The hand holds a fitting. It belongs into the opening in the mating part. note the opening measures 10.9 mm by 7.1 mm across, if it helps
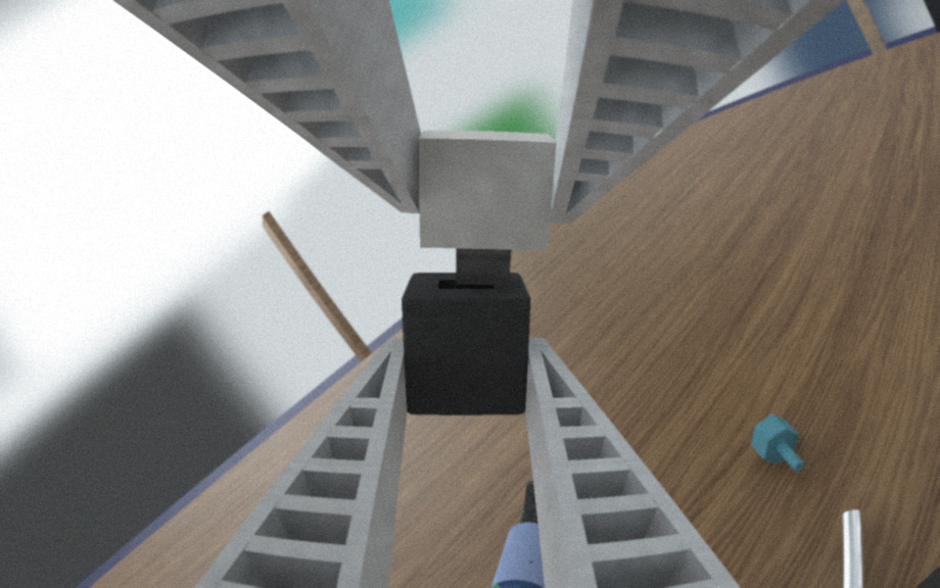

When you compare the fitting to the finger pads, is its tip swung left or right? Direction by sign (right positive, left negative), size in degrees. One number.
0
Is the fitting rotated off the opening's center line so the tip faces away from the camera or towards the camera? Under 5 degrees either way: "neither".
Away
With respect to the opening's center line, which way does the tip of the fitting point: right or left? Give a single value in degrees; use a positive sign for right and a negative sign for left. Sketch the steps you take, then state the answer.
Tip at (481, 277)
20 mm back along its center line: (485, 180)
If it were straight, that would be at (482, 177)
The difference has a component of 2.8 px right
At about 5.29 px/mm, that's 2.8 / 5.29 = 0.5 mm
Its rear end leans asin(0.5 / 20) = 1° that way, so its tip points left
Answer: -1
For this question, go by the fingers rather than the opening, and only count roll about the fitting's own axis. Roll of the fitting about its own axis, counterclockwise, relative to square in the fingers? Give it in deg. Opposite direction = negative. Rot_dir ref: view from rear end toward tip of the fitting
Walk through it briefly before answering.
Across its tip, its midline runs from (456, 276) to (506, 277)
Square in the fingers, that would run from (457, 275) to (506, 279)
So it's rolled about 8° counterclockwise
Answer: 8
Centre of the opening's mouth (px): (466, 284)
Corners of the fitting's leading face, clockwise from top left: (457, 270), (505, 270), (507, 284), (456, 284)
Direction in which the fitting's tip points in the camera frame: [-0.03, 0.88, 0.47]
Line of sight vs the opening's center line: 75 degrees
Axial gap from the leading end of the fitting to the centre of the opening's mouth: 0.9 mm
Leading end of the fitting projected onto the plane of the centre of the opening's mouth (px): (481, 281)
